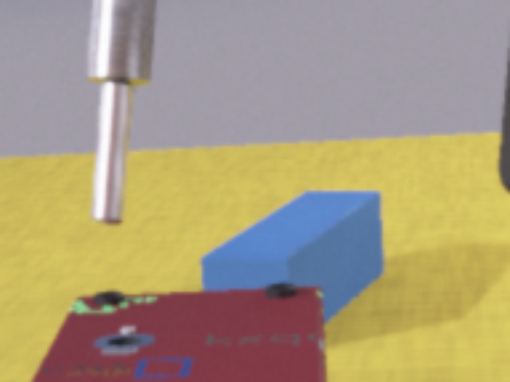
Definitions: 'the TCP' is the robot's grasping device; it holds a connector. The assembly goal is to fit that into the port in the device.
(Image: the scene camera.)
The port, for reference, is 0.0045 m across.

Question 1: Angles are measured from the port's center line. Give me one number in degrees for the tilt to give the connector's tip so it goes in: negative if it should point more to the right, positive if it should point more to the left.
-9°
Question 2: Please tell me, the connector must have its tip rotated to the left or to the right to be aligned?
To the right.
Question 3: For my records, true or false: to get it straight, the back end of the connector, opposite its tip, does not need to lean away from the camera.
True
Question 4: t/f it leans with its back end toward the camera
false
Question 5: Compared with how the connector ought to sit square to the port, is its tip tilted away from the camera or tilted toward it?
Toward it
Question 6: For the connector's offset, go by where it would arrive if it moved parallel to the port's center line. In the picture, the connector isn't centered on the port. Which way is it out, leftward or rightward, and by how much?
Leftward, 1 mm
